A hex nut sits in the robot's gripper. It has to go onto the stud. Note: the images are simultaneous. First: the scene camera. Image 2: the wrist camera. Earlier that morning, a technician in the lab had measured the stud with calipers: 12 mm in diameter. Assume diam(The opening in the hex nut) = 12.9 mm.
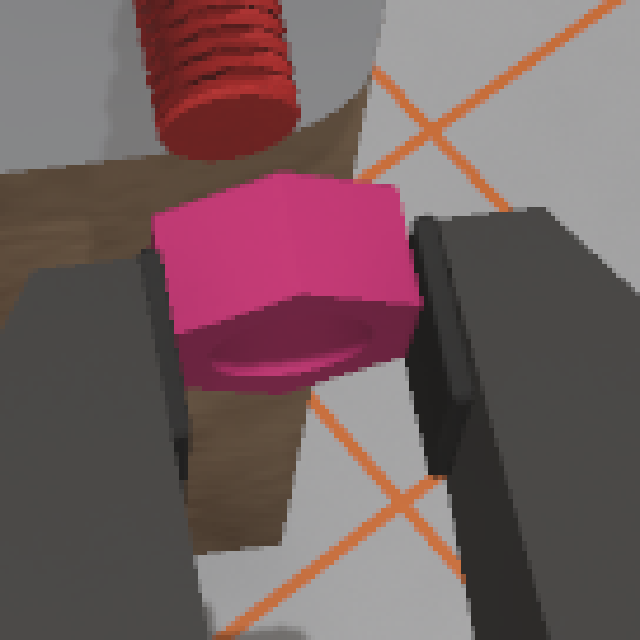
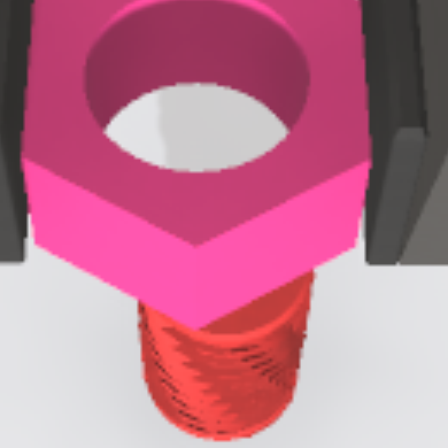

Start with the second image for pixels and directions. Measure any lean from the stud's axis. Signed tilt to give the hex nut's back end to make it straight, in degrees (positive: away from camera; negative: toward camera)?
-3.4°
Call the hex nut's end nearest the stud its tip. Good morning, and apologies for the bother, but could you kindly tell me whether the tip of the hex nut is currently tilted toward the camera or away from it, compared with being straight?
Toward
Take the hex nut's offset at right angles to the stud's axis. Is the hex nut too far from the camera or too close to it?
Too far from the camera, by 2.2 mm.
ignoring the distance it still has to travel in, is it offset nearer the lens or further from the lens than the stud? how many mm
further from the lens, 2.2 mm
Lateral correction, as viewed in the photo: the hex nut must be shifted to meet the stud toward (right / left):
Right
